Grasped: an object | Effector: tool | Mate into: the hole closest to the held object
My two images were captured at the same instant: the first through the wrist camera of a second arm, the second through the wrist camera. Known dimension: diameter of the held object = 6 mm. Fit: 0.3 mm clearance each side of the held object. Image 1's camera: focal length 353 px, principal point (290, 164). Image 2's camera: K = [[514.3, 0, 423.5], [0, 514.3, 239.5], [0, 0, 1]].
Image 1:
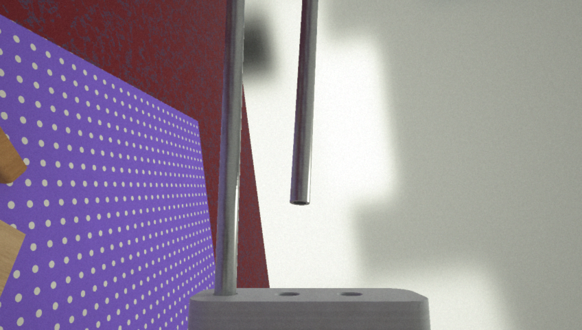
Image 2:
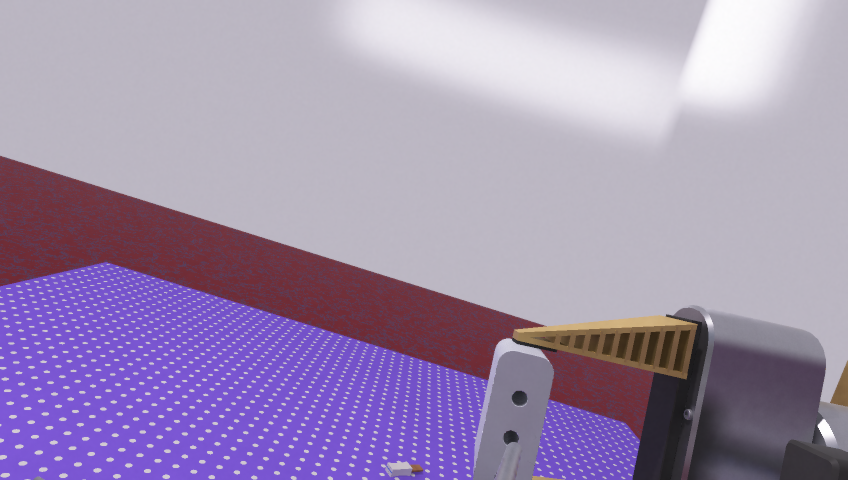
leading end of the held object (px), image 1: (299, 202)
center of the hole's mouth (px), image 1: (287, 293)
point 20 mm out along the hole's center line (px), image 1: (287, 221)
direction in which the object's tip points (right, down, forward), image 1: [-0.06, 0.94, -0.35]
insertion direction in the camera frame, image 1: [0.00, 0.98, -0.20]
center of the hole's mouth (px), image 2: (511, 438)
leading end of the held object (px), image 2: (514, 450)
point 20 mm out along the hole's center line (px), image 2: (513, 455)
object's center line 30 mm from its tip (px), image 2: (507, 472)
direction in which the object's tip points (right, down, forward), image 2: [0.24, 0.15, 0.96]
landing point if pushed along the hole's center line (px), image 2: (510, 429)
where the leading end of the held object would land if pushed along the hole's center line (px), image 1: (300, 293)
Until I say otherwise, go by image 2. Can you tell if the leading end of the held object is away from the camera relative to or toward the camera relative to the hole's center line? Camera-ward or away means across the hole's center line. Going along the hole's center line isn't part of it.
toward
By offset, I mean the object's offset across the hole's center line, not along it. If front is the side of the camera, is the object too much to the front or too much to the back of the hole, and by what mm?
Too much to the front, 3.7 mm.
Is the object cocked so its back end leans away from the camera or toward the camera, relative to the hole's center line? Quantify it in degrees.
toward, 6°
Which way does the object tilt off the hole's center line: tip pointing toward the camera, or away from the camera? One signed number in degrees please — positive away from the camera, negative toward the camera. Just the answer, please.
6
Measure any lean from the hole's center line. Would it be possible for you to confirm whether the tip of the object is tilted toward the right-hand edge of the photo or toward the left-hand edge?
It is tilted toward the right-hand edge.
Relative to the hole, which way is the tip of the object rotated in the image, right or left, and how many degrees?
Right, 7 degrees
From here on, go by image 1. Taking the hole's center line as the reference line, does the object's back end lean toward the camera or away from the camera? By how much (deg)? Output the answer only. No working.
away, 9°
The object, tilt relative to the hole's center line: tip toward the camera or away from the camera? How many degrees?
toward, 9°
